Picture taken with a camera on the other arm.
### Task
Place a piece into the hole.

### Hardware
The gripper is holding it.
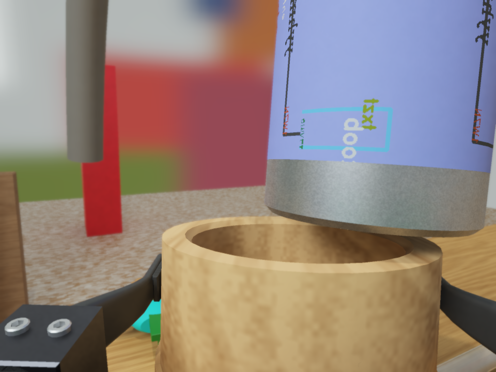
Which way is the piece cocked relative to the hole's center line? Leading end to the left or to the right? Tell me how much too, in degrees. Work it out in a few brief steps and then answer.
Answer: Leading end at (362, 216)
50 mm back along its center line: (377, 58)
If it were straight, that would be at (369, 58)
The difference has a component of 7.8 px to the right
At about 3.39 px/mm, that's 7.8 / 3.39 = 2.3 mm
Its back end leans asin(2.3 / 50) = 3° that way, so its leading end points to the left
Answer: 3 degrees left

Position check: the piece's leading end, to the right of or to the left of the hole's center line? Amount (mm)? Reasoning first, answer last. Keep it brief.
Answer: Leading end at (362, 216), hole at (294, 233)
Gap along the axis ≈ 6.4 mm
Pushed straight in, it lands at (361, 236)
Its miss has a component of 67.7 px to the right
Scale that way ≈ 3.18 px/mm
Offset = 67.7 / 3.18 = 21.3 mm
Answer: 21.3 mm right
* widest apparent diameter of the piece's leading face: 205 px
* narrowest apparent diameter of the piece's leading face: 23 px
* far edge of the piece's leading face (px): (355, 207)
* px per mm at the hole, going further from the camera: 0.6
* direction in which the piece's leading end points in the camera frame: [-0.07, 1.00, 0.06]
